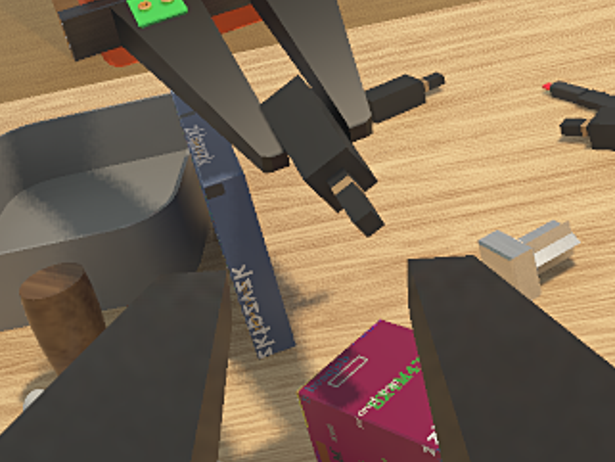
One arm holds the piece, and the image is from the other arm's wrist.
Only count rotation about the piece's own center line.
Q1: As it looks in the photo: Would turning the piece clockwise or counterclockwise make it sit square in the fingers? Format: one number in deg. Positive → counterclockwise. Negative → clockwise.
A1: -25

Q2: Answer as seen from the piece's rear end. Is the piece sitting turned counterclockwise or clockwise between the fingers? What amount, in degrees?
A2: 25 deg clockwise

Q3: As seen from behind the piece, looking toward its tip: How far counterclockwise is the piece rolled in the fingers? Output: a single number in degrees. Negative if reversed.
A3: -25
